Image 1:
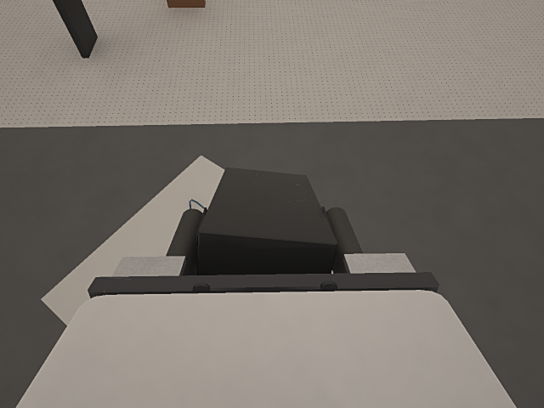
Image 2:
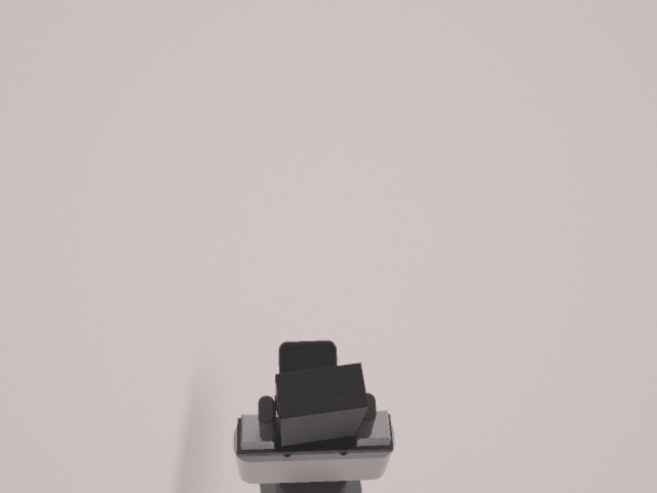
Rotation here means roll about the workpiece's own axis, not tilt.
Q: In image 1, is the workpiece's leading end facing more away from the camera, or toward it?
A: away
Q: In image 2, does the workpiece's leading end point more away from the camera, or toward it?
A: toward
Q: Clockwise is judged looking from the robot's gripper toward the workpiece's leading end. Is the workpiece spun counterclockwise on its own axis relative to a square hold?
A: no
